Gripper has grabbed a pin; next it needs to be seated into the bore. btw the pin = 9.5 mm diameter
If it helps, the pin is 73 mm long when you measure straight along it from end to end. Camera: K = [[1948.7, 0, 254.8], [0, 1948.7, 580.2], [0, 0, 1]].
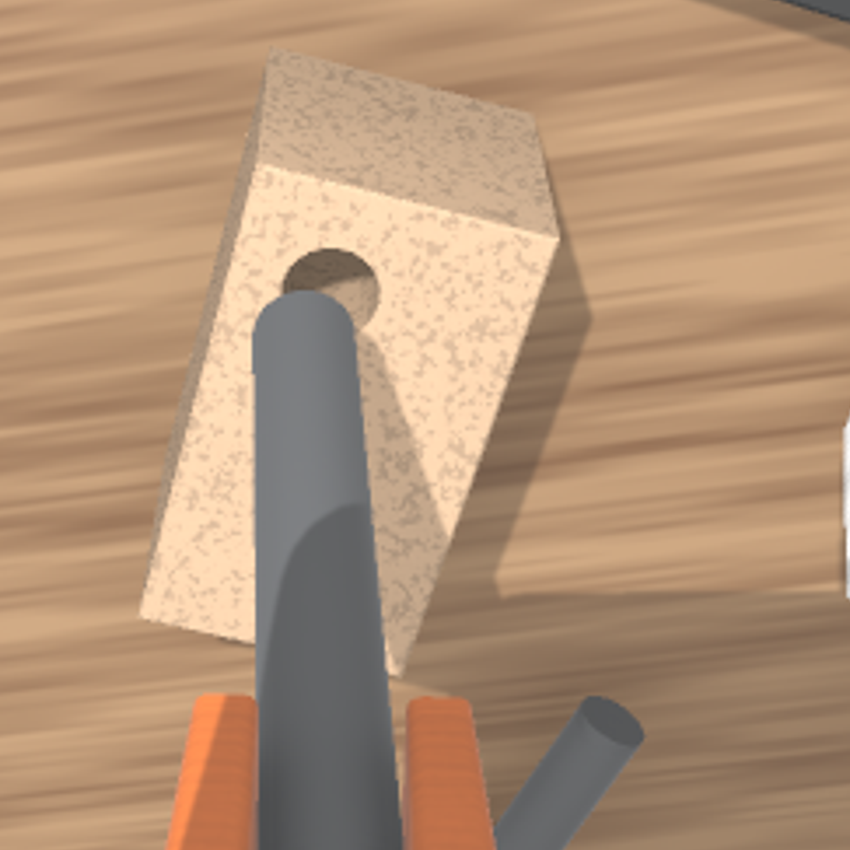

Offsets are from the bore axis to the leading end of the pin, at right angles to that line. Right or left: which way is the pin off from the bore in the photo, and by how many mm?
Left, 2.4 mm
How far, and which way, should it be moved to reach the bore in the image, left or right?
2.4 mm right
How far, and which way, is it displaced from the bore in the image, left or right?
2.4 mm left
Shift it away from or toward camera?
Away
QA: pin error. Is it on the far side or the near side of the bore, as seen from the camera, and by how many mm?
Near side, 2.2 mm
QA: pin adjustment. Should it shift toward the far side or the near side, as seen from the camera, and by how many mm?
Far side, 2.2 mm
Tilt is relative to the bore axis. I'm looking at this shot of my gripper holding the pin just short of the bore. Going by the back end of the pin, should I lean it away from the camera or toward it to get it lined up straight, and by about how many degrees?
Toward the camera, 3.2°
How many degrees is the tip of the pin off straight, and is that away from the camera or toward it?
3.2°, toward the camera
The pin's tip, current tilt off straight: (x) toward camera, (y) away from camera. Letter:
x
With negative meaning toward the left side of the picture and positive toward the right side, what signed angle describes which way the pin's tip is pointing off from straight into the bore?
-2.9°
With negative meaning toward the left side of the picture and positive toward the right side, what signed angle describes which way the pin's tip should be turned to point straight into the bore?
+2.9°
